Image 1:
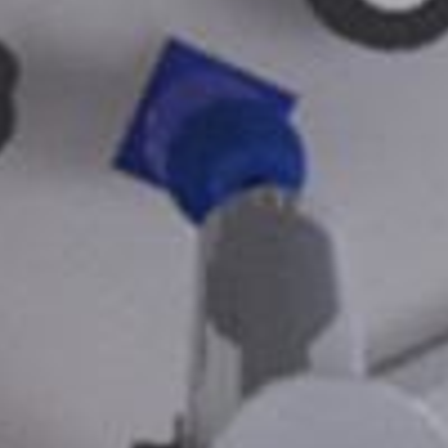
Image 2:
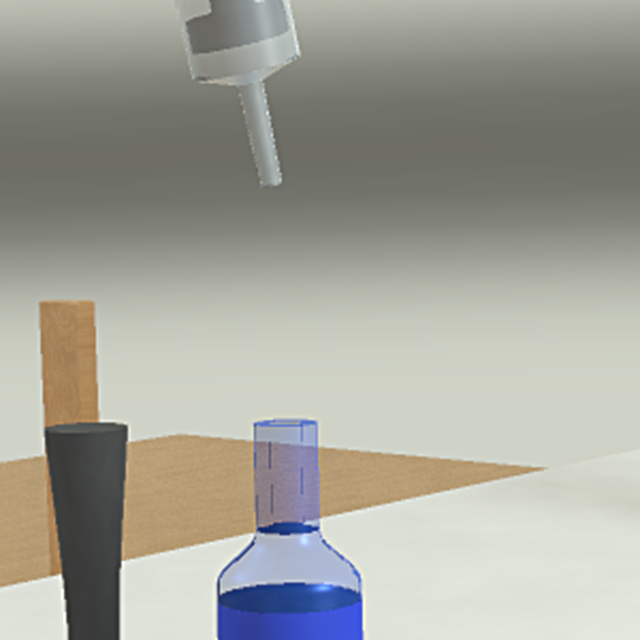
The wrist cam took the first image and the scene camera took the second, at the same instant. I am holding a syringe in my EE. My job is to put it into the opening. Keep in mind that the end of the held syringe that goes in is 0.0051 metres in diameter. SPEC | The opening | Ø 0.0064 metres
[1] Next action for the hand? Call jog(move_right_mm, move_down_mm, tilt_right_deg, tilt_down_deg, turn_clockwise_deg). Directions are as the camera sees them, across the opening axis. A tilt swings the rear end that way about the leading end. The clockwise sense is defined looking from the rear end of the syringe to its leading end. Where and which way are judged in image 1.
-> jog(4.4, 6.7, 7, -12, 0)
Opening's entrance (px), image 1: (257, 192)
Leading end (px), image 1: (268, 196)
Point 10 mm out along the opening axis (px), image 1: (264, 201)
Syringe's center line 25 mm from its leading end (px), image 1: (271, 262)
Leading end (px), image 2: (271, 184)
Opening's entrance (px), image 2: (285, 423)
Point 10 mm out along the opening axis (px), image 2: (284, 372)
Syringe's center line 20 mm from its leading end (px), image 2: (250, 84)
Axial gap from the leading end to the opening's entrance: 4.66 cm
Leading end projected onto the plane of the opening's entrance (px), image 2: (277, 418)
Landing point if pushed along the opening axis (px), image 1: (233, 156)

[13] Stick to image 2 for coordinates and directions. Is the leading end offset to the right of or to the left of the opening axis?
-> Left
